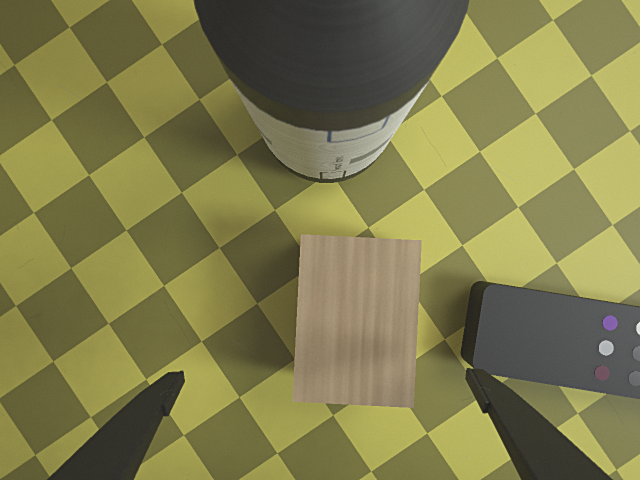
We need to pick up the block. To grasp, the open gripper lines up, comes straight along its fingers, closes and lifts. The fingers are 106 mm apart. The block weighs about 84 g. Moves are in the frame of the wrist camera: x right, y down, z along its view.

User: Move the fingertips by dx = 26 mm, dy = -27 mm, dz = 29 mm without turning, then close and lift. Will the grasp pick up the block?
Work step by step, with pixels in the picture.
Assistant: Open fingertips: (262, 294) and (499, 292)
Their height above the table: 29 mm
Way in: clear.
The fingers overlap it by 11 mm from their tips.
Width at the pads: 51 mm
Once gripped, the pads press on it about 5° from head-on.
Weight: about 84 g
Center of mass: (353, 313)
The pads can hold that.
Answer: Yes

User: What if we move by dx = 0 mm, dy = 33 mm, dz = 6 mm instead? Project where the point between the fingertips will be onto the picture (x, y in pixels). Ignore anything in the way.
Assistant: (324, 453)

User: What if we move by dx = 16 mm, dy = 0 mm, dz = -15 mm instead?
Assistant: (372, 389)

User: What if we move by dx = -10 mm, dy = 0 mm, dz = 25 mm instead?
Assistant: (300, 355)
